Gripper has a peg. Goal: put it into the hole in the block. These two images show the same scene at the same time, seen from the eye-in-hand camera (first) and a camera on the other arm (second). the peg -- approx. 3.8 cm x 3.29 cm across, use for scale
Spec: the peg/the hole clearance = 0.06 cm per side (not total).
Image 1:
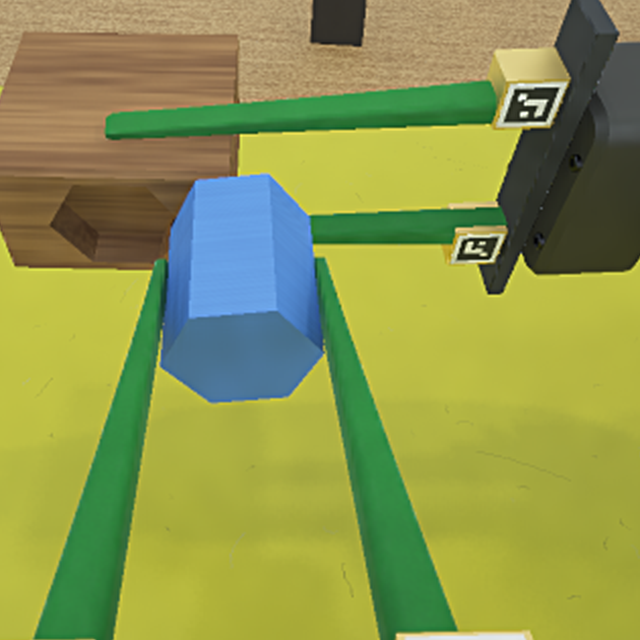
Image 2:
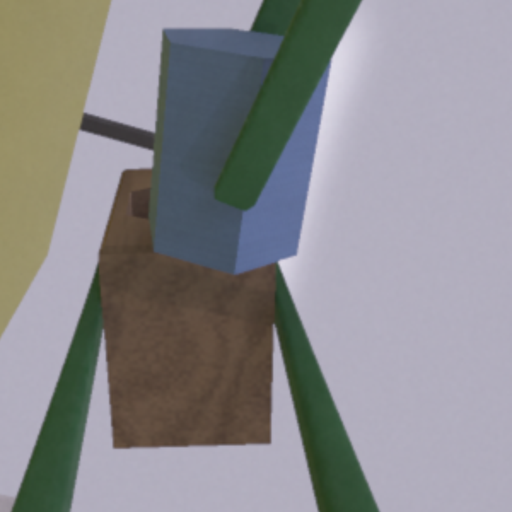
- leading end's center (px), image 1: (239, 223)
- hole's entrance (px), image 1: (118, 226)
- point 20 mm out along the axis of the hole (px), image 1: (107, 284)
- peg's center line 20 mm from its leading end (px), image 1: (240, 277)
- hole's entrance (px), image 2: (186, 201)
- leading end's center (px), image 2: (219, 234)
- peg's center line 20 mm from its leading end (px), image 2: (229, 155)
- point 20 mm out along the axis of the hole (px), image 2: (185, 134)
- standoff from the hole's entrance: 4.0 mm
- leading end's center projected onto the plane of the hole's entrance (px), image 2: (219, 250)
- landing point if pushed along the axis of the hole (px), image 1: (240, 211)

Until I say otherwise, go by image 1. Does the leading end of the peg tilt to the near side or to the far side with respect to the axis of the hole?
far side

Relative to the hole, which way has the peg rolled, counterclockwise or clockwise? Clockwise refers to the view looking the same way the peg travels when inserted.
counterclockwise

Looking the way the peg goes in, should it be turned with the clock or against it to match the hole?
With it

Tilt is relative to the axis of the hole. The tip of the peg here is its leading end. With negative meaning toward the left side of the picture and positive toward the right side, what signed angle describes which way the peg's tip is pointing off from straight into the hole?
-2°

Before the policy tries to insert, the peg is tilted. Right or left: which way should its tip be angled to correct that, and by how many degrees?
Right, 2 degrees

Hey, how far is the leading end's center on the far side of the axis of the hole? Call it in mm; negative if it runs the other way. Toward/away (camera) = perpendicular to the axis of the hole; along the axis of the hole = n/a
-12.8

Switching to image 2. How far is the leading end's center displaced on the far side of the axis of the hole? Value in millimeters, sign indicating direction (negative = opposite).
-34.7

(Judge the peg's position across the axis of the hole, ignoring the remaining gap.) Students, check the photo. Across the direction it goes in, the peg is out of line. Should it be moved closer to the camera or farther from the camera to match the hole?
Farther
